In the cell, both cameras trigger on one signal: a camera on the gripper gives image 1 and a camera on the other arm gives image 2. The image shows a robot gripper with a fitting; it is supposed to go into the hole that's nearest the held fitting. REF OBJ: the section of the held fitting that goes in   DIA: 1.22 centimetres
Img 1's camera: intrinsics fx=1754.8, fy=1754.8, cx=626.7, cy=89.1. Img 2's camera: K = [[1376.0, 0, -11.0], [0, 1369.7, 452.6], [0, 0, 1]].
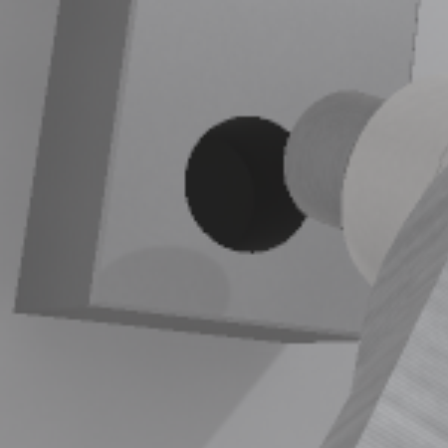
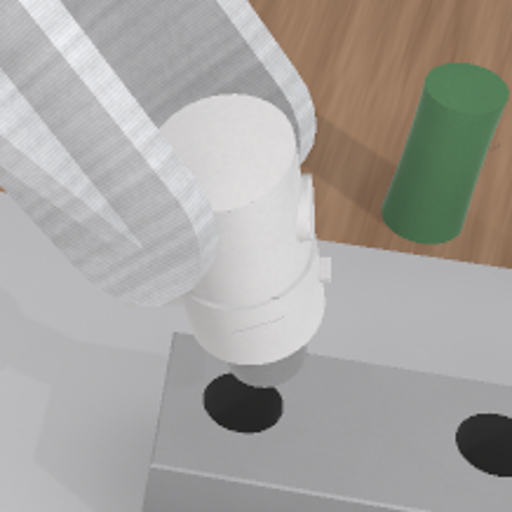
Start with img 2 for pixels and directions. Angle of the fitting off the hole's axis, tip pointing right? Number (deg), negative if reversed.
14
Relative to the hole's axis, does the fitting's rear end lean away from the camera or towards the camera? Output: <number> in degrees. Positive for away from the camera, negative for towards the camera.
-15
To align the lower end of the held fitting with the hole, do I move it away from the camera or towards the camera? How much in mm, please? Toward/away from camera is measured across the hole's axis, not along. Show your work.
Img 2: tip at (266, 355), hole at (243, 402)
Img 1: tip at (337, 155), hole at (250, 184)
Let g be the gap along the axis, d the offset away from img 2's camera, and s the offset to the right in img 2
s ≈ 1.8 mm
In img 2 it looks 8.0 mm out along the axis: 0.66 g + 0.75 d = 8.0
In img 1 it looks 8.0 mm out along the axis: 0.41 g - 0.82 d + 0.39 s = 8.0
Solving: g = 14.2 mm, d = -1.8 mm
Answer: 1.8 mm away
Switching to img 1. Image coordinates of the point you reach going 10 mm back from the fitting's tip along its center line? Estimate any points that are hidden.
(406, 178)
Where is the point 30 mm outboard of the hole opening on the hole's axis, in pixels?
(400, 152)
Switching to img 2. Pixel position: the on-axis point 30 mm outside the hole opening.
(275, 271)
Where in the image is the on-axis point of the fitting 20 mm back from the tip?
(250, 284)
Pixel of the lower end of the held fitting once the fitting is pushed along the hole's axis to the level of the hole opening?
(252, 413)
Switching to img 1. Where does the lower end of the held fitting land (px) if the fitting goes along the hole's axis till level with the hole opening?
(271, 170)
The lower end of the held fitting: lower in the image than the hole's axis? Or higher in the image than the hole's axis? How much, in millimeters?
0.9 mm higher
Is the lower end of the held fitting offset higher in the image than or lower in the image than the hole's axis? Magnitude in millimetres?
0.9 mm higher
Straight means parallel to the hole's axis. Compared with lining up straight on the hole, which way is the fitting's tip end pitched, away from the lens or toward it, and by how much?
Toward the lens, 8°
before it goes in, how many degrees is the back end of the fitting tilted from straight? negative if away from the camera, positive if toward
-8°
